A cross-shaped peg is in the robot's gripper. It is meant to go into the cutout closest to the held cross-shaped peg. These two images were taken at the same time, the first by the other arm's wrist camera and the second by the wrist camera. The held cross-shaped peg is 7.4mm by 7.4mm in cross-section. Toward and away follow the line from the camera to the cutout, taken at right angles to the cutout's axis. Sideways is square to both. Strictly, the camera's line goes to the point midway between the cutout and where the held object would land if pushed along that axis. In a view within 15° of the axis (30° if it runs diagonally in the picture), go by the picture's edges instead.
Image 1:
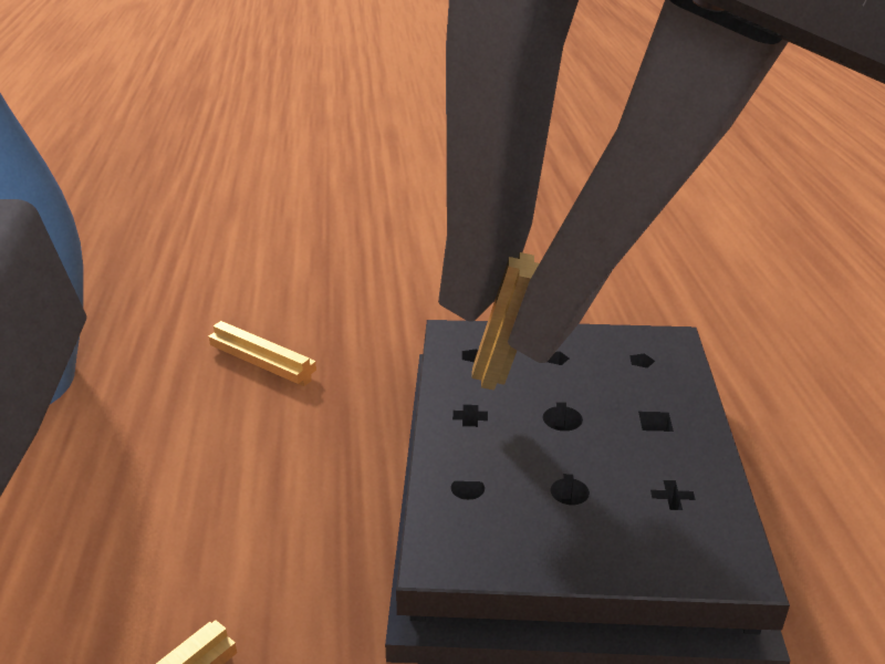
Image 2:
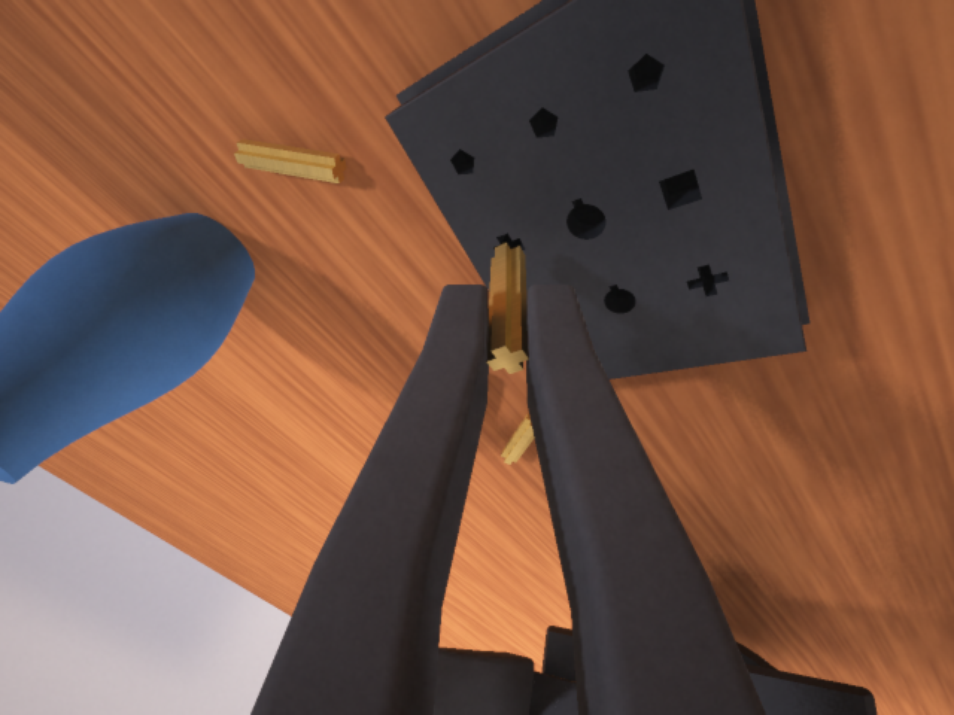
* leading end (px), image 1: (488, 376)
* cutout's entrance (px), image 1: (470, 415)
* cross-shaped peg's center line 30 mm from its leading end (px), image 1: (523, 274)
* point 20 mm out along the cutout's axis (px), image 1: (472, 341)
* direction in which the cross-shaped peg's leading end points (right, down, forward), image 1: [-0.20, 0.70, 0.68]
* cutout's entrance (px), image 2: (509, 248)
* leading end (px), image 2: (508, 257)
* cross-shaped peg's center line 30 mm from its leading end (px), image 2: (507, 351)
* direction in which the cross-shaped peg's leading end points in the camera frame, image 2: [0.04, -0.74, 0.68]
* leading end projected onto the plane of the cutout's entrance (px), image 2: (518, 236)
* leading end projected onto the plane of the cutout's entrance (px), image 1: (487, 410)
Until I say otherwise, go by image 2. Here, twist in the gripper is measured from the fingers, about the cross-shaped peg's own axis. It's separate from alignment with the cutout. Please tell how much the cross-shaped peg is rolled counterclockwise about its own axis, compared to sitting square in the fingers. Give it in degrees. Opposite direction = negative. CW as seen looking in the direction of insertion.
27.8
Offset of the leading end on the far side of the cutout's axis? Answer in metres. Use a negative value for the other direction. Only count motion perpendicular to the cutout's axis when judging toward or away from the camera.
-0.0042
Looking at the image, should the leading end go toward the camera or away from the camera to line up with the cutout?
away
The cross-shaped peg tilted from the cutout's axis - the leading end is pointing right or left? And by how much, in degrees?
left, 15.2°
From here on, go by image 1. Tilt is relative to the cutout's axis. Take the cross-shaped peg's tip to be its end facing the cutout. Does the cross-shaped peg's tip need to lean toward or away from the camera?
It needs to lean toward the camera.
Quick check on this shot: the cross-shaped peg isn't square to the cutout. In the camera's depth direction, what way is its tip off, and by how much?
Away from the camera, 9.9°
